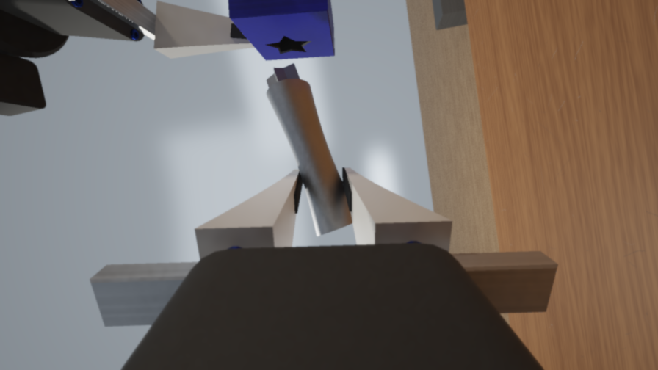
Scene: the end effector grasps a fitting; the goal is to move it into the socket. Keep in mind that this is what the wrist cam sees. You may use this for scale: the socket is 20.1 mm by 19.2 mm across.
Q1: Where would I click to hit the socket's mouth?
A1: (289, 45)
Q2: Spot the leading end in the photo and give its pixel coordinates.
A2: (282, 72)
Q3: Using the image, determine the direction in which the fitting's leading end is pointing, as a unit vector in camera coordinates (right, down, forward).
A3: [-0.35, -0.93, 0.10]
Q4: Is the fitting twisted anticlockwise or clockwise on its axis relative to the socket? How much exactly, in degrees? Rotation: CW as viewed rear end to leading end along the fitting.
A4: anticlockwise, 16°
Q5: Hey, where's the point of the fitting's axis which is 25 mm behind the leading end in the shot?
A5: (300, 121)
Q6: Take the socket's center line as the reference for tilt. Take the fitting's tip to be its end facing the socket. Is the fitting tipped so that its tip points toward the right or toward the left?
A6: Its tip points toward the left.
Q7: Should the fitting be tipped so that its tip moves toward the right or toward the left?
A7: Its tip should move toward the right.
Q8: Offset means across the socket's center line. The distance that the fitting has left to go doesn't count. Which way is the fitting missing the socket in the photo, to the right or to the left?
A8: It's missing it to the left.
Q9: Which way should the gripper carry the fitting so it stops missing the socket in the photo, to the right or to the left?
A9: It should carry it to the right.
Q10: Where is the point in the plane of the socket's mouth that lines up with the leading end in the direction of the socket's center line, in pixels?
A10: (280, 42)
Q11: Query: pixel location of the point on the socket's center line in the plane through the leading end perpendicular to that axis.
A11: (290, 75)
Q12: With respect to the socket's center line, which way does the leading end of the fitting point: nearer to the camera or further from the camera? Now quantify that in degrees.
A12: further, 12°
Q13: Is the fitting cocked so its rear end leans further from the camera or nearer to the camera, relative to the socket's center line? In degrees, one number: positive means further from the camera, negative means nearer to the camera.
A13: -12
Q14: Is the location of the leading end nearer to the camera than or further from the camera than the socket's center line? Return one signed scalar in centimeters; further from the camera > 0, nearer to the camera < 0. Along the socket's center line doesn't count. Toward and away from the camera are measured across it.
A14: -0.41
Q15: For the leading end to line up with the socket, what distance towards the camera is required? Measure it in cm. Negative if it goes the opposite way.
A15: -0.41
